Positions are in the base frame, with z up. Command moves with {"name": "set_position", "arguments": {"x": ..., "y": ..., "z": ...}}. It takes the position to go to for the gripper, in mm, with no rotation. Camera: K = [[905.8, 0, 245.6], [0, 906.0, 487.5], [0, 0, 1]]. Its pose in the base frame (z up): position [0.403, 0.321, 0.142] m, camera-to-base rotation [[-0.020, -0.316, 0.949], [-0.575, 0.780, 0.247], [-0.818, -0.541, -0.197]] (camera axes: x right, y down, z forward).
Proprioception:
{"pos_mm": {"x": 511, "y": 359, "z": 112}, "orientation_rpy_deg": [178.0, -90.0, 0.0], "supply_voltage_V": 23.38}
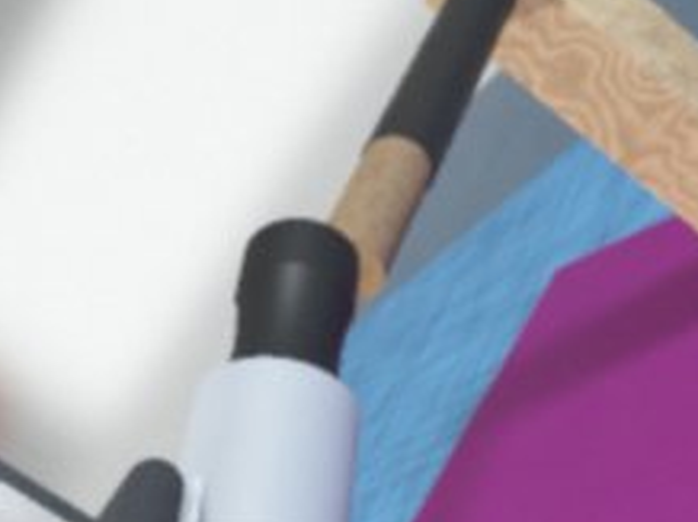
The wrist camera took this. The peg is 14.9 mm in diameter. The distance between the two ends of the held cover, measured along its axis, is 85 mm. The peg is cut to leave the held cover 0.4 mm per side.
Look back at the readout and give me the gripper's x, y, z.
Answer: {"x": 511, "y": 359, "z": 112}
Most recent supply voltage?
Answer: 23.38 V
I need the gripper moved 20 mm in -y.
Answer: {"name": "set_position", "arguments": {"x": 511, "y": 339, "z": 112}}
